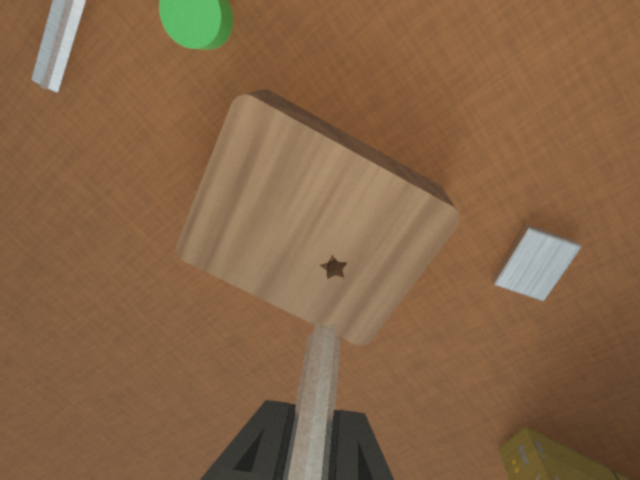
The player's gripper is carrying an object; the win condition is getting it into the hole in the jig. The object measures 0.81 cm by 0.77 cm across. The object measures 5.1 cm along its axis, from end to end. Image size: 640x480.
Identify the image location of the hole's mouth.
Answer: [334, 267]
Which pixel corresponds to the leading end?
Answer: [324, 333]
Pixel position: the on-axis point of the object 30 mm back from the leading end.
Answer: [310, 439]
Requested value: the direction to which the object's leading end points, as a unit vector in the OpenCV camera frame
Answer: [0.10, -0.41, 0.91]
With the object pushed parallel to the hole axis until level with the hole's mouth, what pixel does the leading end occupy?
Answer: [335, 260]
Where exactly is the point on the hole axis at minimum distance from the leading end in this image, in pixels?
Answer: [323, 342]
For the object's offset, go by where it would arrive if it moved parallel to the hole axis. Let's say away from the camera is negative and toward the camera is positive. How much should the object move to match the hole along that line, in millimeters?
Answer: -2.9 mm
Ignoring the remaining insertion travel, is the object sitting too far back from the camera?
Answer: No.
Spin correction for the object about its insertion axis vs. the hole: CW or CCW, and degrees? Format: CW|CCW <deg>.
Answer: CW 23
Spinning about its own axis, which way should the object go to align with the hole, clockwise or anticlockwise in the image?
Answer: It should go clockwise.
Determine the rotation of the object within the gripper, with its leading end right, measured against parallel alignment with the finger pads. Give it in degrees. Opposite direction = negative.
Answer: 0
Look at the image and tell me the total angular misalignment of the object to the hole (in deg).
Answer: 0 deg
